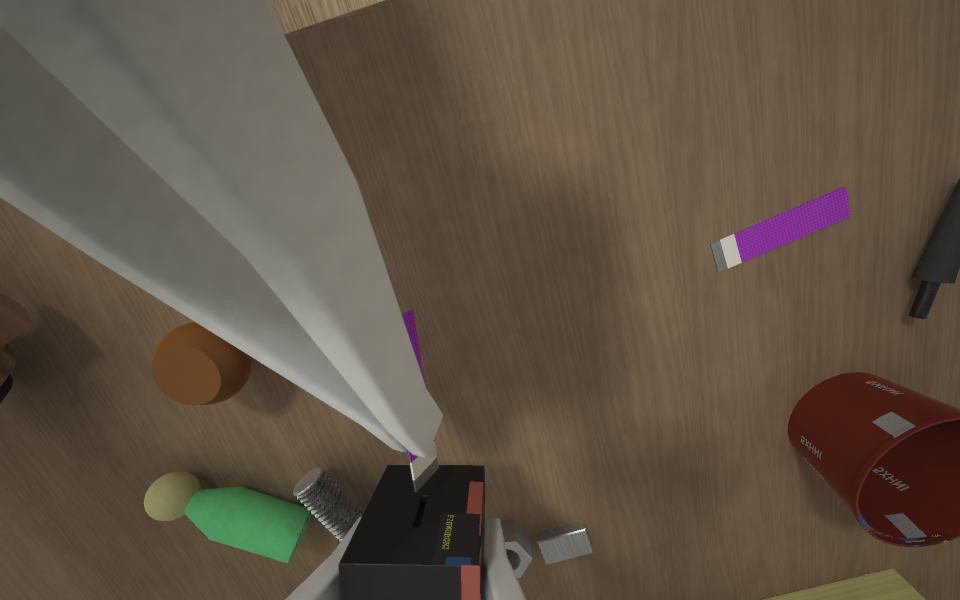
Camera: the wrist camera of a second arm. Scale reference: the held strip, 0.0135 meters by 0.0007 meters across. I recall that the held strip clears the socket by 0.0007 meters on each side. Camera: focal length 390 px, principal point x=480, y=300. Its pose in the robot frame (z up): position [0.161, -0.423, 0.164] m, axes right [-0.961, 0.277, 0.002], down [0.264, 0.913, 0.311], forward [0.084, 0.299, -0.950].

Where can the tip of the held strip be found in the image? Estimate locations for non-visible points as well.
x=427, y=479

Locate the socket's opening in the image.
x=420, y=510

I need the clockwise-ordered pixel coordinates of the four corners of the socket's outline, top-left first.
x=421, y=495, x=427, y=495, x=419, y=526, x=412, y=526

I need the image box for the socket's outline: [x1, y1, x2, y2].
[412, 495, 427, 526]

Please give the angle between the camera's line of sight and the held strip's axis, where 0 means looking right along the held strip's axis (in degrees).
58.1

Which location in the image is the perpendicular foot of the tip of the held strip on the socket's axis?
x=419, y=488

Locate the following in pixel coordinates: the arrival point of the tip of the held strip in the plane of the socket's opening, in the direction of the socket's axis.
x=428, y=500

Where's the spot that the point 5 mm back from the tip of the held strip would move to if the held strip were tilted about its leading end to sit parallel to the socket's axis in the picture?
x=426, y=465

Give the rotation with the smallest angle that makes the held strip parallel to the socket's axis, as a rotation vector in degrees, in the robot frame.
[1, 1, -7]

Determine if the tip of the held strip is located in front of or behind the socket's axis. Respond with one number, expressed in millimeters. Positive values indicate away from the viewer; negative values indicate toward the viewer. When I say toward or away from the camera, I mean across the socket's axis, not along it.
4.4

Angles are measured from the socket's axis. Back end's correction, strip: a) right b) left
a

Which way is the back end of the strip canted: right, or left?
It's canted left.

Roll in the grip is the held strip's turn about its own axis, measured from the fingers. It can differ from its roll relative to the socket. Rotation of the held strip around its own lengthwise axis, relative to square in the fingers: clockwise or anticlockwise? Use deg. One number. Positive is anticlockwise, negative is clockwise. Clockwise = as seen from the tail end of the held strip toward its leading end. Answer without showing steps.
0.1

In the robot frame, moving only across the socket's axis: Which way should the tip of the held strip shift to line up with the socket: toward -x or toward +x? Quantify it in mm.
1.6 mm +x

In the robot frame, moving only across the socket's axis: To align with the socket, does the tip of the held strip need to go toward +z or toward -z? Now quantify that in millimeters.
4.6 mm +z

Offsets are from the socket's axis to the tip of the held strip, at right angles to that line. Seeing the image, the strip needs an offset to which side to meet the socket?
The left

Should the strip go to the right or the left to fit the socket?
It should go to the left.

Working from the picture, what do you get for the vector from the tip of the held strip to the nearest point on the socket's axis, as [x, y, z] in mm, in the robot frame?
[1.6, -1.3, 4.6]

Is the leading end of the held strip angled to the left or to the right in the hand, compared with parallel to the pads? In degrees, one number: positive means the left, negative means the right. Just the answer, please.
-5.4

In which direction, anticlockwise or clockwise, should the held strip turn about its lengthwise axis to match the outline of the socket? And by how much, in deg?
23.5° anticlockwise

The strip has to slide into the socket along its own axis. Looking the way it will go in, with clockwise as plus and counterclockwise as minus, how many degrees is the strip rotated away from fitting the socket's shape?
+23.5°

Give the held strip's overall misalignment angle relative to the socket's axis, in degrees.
6.7
